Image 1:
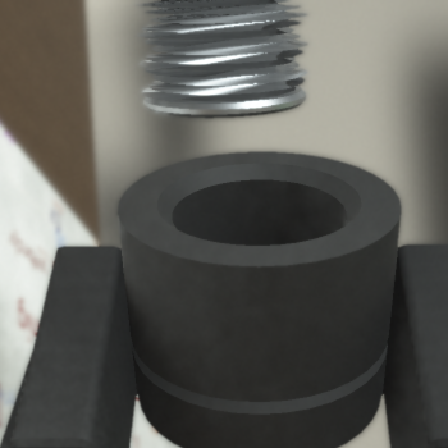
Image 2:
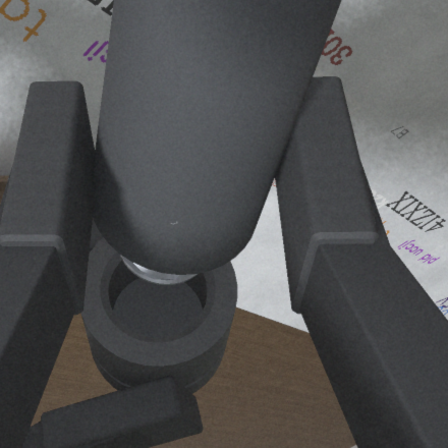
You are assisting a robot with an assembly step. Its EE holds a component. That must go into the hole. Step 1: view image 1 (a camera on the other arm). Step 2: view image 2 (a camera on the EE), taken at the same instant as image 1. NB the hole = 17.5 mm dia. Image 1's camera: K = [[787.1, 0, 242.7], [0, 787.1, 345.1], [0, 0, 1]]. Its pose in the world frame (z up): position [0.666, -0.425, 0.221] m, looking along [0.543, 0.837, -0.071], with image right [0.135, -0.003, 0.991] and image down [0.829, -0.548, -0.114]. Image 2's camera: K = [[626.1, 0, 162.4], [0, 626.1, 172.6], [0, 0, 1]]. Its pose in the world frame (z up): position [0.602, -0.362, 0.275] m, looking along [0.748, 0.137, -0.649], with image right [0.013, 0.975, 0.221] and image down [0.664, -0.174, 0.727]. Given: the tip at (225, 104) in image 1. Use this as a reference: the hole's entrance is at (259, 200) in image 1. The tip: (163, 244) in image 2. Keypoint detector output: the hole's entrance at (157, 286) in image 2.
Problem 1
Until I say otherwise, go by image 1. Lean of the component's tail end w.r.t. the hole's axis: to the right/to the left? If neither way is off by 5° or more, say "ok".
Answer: ok
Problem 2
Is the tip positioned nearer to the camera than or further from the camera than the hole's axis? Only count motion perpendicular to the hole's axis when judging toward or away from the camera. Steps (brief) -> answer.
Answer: Image 1: tip at (225, 104), hole at (259, 200)
Image 2: tip at (163, 244), hole at (157, 286)
Let g be the gap along the axis, d the offset away from image 1's camera, and s the offset to the right in image 1
s ≈ -3.1 mm
In image 1 it looks 8.9 mm out along the axis: 0.92 g + 0.39 d + 0.01 s = 8.9
In image 2 it looks 1.0 mm across the axis (right is positive): 0.98 d + 0.22 s = 1.0
Solving: g = 9.0 mm, d = 1.7 mm
Answer: further
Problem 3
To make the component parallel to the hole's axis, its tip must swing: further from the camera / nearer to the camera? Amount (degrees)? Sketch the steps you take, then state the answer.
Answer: If it were straight, the component would be seen about 73° from end-on
It's seen about 81° from end-on
Its tail end leans 81 - 73 = 8° further from the camera, so its tip points nearer to the camera
Answer: further, 8°
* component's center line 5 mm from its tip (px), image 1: (223, 48)
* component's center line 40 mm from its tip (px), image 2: (207, 68)
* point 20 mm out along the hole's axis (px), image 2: (157, 229)
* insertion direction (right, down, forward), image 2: [-0.01, 0.57, 0.82]
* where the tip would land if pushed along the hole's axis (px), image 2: (163, 268)
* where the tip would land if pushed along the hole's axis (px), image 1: (227, 194)
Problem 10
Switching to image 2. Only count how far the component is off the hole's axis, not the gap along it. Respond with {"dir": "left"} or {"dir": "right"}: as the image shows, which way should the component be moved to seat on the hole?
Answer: {"dir": "left"}
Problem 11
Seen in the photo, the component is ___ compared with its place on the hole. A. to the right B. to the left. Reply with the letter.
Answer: A
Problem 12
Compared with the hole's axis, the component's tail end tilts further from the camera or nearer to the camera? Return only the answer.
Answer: further
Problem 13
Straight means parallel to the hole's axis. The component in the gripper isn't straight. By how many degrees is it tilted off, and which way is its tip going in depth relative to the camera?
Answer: 3°, tip toward the camera
